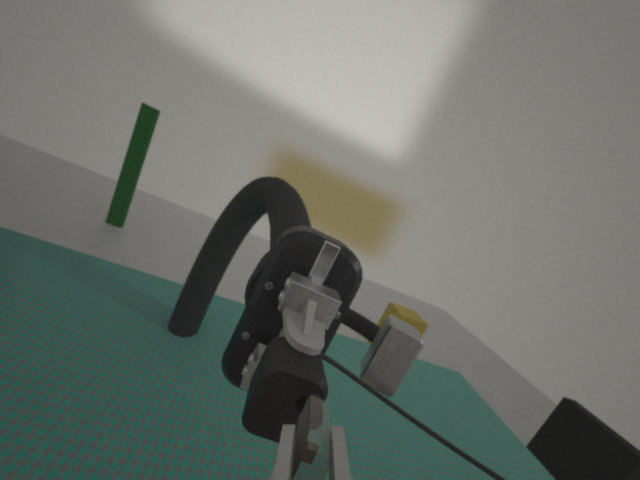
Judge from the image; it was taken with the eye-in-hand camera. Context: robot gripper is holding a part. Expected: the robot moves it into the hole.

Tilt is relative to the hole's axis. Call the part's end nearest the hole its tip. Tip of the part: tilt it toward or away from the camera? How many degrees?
Toward, 5°
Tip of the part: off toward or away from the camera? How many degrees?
Away, 5°
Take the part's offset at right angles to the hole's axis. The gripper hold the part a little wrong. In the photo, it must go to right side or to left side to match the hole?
Left side
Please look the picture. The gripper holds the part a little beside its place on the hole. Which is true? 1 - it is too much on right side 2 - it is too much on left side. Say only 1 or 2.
1
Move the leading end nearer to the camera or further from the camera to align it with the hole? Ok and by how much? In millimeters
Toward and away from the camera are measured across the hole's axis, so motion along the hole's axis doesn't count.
further, 4.9 mm
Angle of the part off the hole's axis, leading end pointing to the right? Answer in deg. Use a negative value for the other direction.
5
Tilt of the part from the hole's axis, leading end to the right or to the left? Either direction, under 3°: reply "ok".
right
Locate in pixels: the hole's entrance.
(304,404)
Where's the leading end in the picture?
(313,401)
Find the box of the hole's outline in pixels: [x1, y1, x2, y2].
[294, 395, 313, 413]
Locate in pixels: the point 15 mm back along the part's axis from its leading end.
(312,435)
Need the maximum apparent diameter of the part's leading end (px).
18 px
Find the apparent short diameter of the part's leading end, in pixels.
18 px
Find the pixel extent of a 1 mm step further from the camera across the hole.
2.5
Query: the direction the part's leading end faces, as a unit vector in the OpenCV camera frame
[-0.01, -0.03, 1.00]
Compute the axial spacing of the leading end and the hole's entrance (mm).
5.1 mm
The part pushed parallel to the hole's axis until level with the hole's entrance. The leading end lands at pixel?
(312,391)
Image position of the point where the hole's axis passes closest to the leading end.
(305,416)
